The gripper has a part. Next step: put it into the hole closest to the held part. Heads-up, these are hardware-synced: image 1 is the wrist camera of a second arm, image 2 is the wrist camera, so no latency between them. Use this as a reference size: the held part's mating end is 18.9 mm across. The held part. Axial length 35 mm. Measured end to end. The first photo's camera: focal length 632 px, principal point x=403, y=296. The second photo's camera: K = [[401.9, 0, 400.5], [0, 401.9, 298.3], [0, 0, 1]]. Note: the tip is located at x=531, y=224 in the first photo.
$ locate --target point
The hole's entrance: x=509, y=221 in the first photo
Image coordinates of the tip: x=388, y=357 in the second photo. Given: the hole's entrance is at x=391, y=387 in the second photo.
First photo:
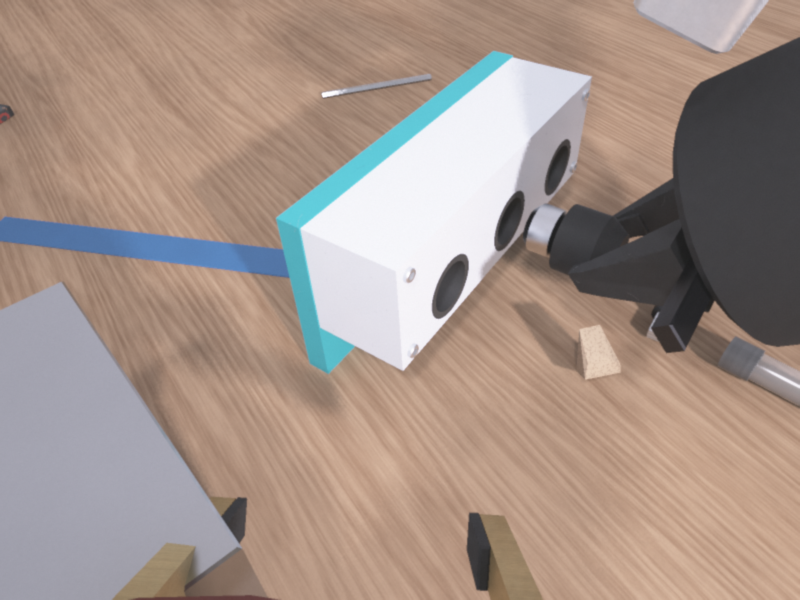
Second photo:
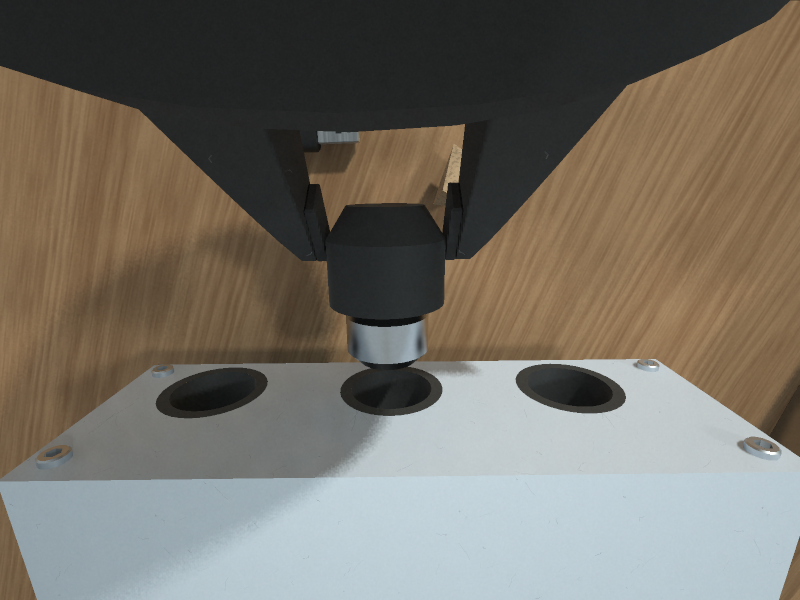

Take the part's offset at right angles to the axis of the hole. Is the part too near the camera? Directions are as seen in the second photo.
Yes
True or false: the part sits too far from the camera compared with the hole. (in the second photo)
False
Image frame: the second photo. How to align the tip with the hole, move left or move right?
right
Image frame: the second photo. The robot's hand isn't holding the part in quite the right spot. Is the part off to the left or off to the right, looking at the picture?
It's off to the left.
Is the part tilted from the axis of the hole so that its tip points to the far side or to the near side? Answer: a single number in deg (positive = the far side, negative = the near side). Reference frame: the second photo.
0
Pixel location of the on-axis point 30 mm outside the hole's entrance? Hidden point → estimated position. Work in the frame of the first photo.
x=581, y=247
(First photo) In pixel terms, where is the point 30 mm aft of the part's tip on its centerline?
x=605, y=251
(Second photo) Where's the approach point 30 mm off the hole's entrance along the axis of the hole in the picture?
x=389, y=268
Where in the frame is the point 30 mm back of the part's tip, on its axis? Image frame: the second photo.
x=385, y=229
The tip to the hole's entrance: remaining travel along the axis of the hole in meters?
0.0088 m
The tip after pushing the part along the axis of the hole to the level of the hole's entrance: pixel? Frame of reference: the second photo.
x=388, y=391
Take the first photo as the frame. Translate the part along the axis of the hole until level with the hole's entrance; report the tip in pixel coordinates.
x=510, y=217
